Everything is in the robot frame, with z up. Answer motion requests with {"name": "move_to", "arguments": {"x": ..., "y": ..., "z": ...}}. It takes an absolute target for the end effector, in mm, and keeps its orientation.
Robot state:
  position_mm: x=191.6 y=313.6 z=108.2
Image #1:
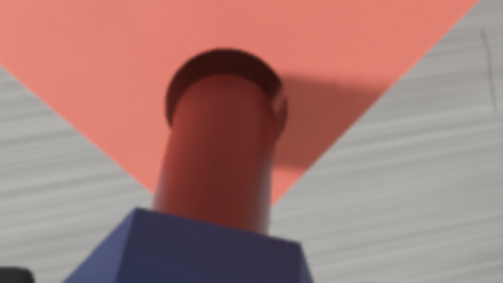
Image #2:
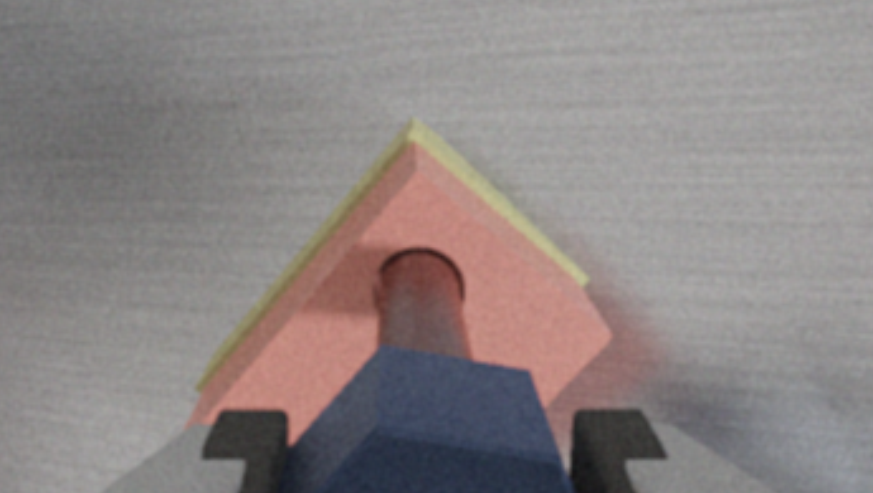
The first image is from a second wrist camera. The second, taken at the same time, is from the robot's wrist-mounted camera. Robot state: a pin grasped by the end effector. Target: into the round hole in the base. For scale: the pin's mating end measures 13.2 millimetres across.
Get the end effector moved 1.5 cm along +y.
{"name": "move_to", "arguments": {"x": 191.6, "y": 328.6, "z": 108.2}}
